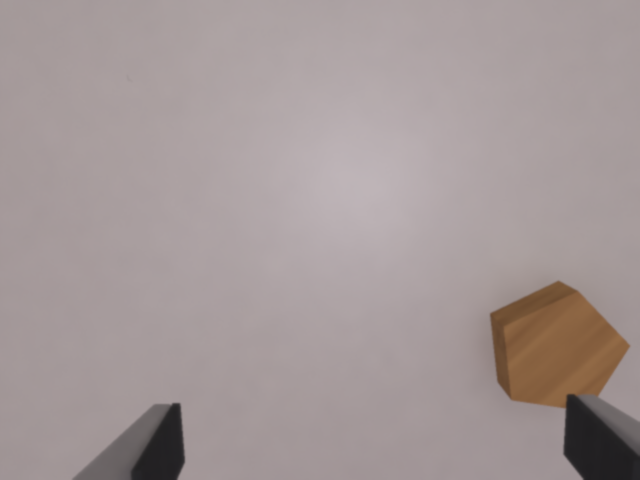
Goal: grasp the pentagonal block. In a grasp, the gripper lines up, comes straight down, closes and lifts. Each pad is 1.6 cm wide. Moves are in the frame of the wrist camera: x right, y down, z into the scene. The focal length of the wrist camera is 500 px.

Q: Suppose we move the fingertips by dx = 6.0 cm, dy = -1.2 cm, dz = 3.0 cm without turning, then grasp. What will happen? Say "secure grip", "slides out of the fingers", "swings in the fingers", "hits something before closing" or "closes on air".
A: secure grip

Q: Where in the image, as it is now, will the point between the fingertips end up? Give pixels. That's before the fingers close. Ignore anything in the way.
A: [560, 350]

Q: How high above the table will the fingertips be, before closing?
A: 0.7 cm
